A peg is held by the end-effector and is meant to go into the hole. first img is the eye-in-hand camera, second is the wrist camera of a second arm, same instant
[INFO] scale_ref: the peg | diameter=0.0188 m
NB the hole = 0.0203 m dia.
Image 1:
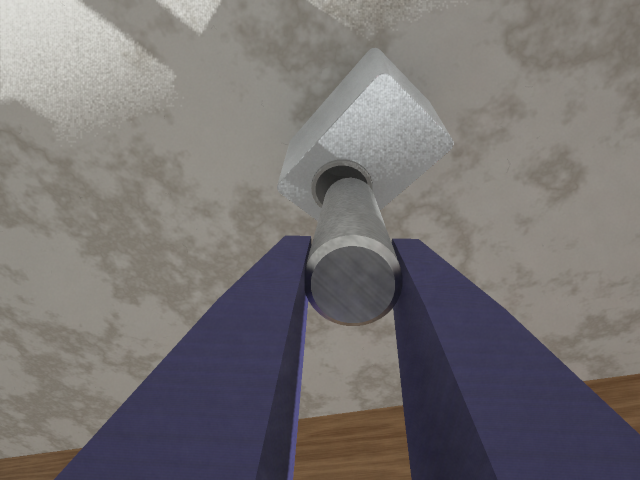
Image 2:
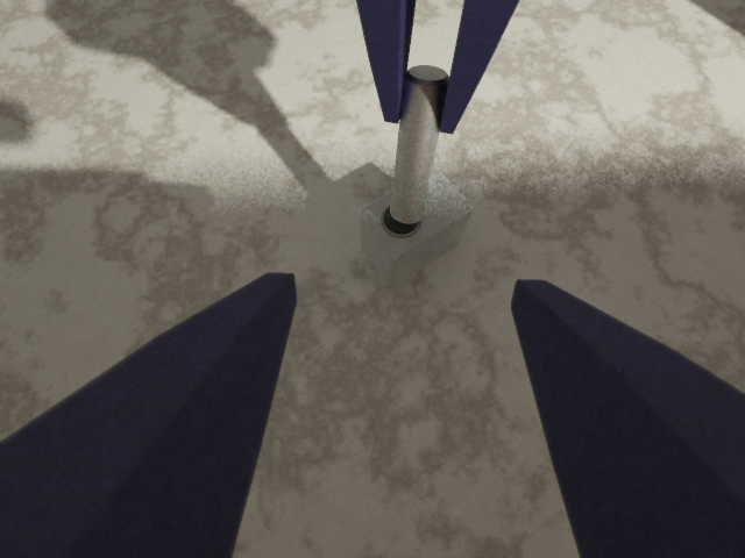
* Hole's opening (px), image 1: x=341, y=189
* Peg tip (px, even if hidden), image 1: x=349, y=202
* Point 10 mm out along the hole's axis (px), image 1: x=341, y=203
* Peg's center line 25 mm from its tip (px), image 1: x=350, y=219
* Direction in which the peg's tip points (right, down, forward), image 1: [0.07, -0.30, 0.95]
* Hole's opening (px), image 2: x=401, y=218
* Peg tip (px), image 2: x=406, y=214
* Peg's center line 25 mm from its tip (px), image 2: x=412, y=176
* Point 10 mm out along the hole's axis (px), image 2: x=402, y=209
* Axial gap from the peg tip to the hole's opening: 0.0074 m
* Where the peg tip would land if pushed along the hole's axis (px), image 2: x=405, y=221
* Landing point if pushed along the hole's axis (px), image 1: x=349, y=192

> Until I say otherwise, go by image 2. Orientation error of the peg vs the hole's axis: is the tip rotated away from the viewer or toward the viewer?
Toward

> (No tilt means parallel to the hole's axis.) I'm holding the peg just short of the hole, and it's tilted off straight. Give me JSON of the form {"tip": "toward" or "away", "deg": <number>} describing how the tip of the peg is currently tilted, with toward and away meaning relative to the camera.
{"tip": "toward", "deg": 19}

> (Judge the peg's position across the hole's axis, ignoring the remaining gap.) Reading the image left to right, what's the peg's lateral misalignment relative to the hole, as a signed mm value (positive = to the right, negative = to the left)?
+2.7 mm

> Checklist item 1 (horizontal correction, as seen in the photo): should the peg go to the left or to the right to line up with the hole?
Left

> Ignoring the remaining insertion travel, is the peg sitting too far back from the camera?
No.

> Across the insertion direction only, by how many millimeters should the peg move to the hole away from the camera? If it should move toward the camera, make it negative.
+1.5 mm

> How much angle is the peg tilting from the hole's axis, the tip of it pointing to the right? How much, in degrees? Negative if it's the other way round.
-1

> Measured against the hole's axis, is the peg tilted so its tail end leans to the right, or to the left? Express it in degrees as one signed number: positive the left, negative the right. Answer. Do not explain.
-1
